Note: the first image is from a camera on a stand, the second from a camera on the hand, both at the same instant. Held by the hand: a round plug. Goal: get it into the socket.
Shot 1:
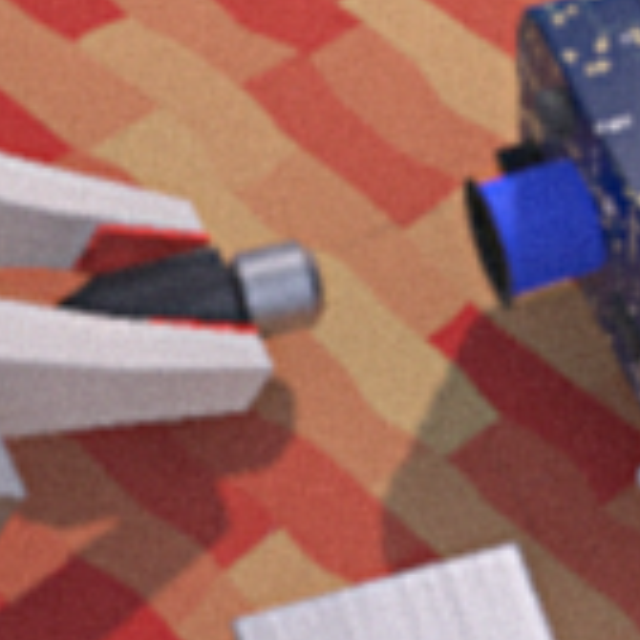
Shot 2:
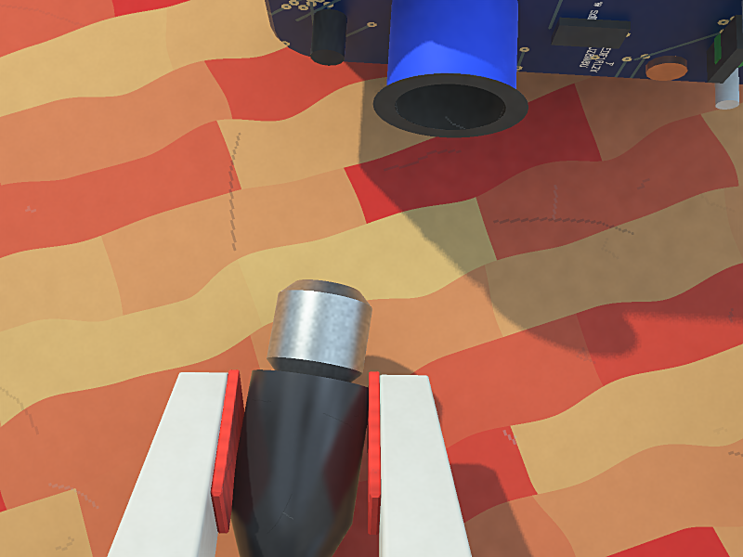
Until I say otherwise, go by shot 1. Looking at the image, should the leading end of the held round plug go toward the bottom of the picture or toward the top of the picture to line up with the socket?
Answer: down
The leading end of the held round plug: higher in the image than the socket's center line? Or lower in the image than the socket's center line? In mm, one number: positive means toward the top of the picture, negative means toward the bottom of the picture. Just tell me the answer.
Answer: 2.4
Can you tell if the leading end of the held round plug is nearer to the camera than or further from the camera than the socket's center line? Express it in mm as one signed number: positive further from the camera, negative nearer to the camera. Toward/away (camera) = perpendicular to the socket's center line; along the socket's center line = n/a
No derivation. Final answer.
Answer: 23.0
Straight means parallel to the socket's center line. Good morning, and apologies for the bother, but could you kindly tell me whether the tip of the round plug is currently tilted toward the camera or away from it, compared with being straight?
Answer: Toward
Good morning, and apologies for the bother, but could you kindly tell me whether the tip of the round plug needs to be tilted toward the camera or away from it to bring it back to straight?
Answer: Away
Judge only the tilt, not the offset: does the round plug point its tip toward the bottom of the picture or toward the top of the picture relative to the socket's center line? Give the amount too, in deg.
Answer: down, 4 deg
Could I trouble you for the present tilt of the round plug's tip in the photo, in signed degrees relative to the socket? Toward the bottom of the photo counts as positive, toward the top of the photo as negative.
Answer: +4°
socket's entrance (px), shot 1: x=488, y=243
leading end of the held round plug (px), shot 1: x=317, y=280
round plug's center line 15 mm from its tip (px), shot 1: x=223, y=302
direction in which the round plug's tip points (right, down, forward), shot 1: [0.96, -0.23, 0.18]
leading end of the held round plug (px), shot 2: x=327, y=288
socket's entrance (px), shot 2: x=450, y=108
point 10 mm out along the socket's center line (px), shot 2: x=446, y=178
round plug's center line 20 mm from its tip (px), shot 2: x=305, y=422
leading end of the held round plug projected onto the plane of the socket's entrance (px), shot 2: x=338, y=146
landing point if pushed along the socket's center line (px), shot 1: x=453, y=238
